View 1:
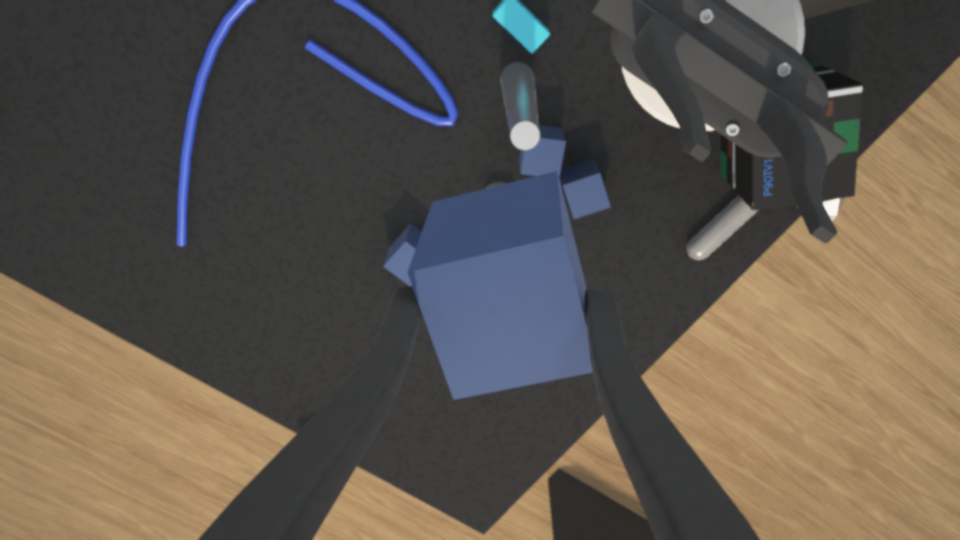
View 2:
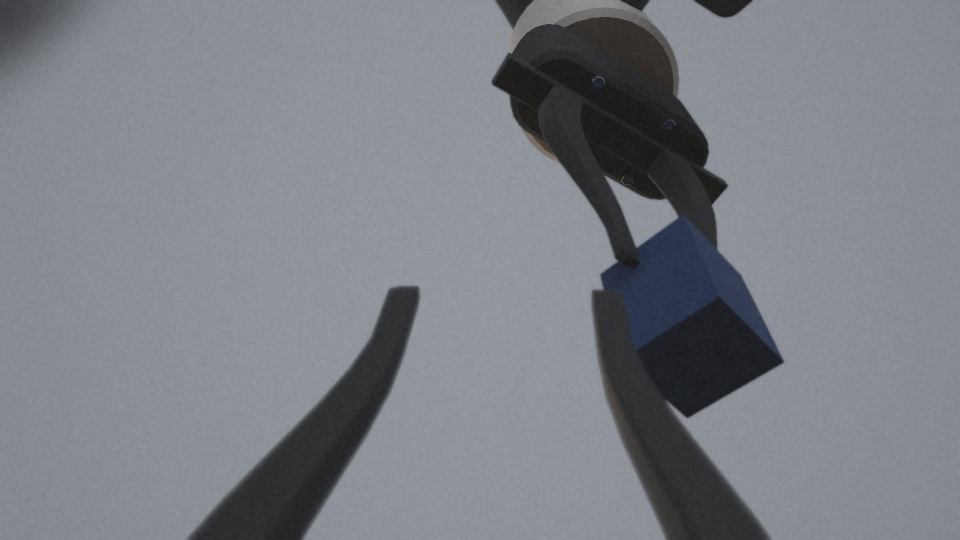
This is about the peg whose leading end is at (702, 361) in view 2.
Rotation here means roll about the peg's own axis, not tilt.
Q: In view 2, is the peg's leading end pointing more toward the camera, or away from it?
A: toward
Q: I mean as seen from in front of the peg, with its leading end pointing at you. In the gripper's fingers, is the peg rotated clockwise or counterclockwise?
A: clockwise
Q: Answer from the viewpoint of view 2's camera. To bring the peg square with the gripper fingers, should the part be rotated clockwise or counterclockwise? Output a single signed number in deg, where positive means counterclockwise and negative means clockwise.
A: 15
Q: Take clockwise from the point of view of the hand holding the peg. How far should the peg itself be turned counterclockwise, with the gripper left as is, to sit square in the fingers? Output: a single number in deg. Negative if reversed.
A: -15
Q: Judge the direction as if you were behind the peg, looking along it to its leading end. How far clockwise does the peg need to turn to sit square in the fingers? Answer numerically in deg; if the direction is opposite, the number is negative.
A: 15
